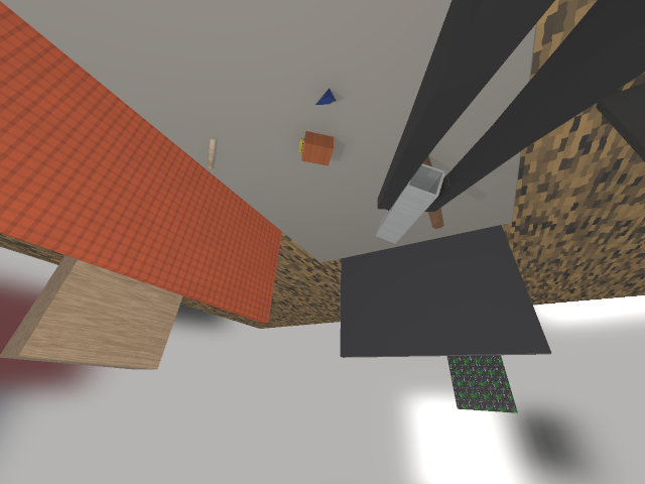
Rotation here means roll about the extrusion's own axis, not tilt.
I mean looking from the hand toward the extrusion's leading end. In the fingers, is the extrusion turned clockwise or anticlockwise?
clockwise
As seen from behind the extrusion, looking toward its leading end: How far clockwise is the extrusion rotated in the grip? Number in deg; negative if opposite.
20
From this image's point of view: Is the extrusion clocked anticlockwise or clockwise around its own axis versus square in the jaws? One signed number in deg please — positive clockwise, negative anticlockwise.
20
